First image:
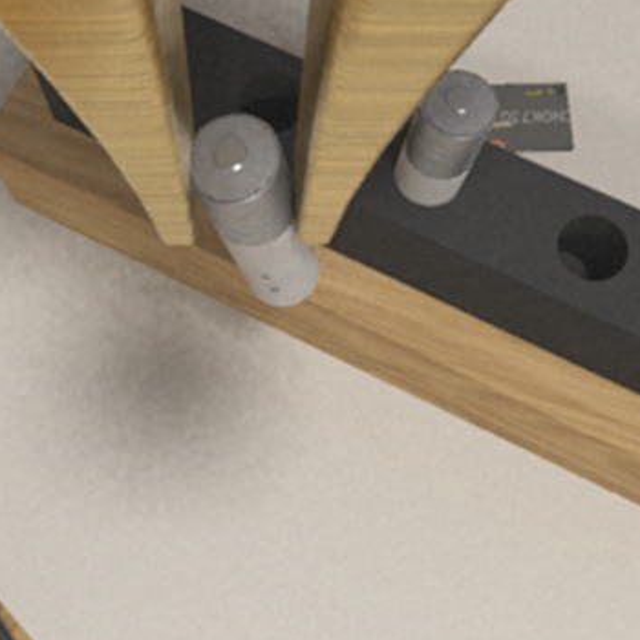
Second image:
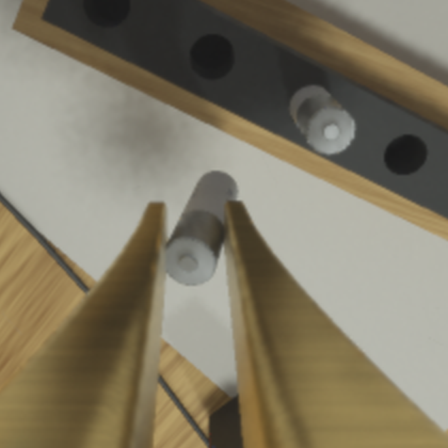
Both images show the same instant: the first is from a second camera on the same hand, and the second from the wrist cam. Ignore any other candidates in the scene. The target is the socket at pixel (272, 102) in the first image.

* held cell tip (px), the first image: (283, 272)
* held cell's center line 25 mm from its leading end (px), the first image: (261, 224)
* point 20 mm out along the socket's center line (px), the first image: (275, 49)
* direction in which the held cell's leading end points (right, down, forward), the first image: [0.19, 0.23, 0.95]
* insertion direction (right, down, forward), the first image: [0.00, 0.24, 0.97]
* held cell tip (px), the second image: (217, 190)
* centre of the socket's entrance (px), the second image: (212, 57)
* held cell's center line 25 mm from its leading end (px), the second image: (205, 221)
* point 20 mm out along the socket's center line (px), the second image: (214, 67)
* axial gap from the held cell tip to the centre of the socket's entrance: 9.5 mm
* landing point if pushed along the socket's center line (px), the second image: (216, 180)
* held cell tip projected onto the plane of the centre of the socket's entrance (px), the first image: (281, 288)
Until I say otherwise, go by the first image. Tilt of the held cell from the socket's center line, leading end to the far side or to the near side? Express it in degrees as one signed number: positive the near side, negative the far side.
-1
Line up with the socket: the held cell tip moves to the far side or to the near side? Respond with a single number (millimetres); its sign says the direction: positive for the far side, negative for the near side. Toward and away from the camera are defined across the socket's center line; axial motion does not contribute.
+42.7
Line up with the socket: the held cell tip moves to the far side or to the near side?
far side
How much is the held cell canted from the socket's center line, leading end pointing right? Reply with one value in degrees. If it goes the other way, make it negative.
+11
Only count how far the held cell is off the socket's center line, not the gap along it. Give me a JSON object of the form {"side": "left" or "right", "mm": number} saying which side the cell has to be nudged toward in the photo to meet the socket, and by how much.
{"side": "left", "mm": 4.9}
